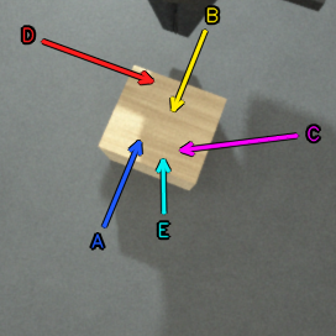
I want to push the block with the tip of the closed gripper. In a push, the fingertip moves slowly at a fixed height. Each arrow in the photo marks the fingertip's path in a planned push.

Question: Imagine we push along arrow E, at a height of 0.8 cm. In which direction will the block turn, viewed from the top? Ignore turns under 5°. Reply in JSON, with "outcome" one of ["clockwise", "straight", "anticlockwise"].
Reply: {"outcome": "straight"}

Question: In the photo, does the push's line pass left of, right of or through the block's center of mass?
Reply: Through it

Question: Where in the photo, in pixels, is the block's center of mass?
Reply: [163, 131]

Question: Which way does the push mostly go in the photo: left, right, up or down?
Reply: up

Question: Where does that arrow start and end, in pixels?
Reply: From [164, 212] to [163, 160]
